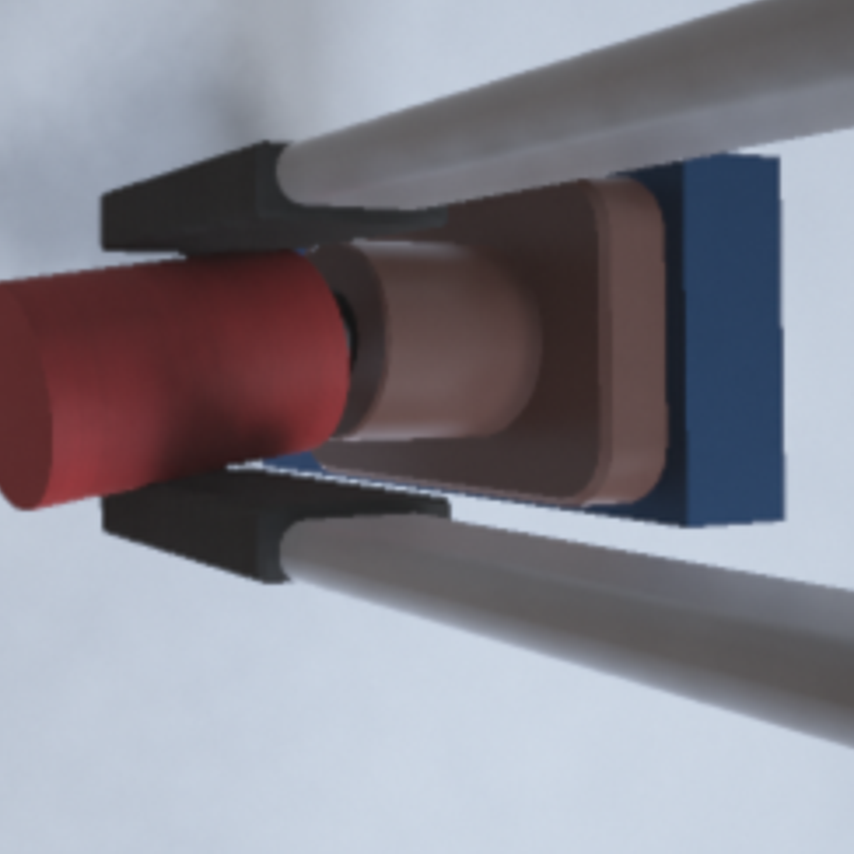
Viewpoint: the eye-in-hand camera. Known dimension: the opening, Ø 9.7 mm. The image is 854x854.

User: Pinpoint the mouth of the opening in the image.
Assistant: [328, 340]
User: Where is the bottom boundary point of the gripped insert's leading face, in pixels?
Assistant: [335, 370]
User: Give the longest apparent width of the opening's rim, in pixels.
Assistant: 95
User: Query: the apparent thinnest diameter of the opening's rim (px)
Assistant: 52
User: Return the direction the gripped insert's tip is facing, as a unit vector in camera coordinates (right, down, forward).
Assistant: [0.89, -0.14, 0.44]
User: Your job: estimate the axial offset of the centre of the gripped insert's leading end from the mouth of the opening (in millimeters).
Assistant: 1.4
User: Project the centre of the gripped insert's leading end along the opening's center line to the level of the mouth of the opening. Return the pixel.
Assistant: [344, 340]
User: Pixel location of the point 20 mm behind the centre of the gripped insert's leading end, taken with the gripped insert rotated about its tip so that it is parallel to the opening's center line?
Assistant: [146, 339]
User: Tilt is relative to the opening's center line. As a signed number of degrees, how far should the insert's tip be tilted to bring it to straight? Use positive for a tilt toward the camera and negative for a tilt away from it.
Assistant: +3.1°
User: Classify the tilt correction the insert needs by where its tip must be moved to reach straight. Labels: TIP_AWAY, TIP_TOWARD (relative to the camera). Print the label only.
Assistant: TIP_TOWARD
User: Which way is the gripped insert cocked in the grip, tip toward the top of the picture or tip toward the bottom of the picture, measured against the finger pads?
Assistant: up
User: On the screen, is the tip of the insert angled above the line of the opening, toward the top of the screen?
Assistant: Yes
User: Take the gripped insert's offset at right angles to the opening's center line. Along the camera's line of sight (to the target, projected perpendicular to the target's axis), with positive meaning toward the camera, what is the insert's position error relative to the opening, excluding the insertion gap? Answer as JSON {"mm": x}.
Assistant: {"mm": 2.8}
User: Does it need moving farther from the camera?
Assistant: Yes.
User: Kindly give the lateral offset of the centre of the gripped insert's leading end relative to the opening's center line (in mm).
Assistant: 2.8
